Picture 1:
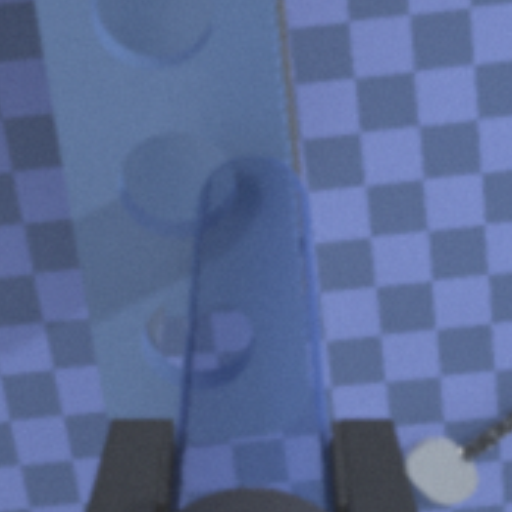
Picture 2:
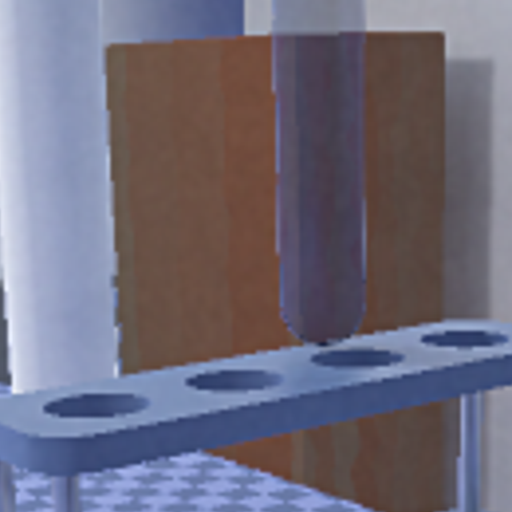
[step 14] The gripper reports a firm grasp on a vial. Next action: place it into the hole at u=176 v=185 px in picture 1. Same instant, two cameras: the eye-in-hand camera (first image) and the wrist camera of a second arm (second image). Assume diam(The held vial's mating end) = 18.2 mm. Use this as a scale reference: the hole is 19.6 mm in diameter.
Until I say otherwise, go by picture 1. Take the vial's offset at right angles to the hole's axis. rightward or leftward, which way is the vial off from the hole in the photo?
rightward
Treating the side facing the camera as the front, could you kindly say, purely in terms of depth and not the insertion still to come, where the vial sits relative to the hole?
In front of it
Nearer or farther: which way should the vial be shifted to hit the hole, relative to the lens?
Farther
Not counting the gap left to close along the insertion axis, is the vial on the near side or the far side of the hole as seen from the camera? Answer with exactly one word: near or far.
near
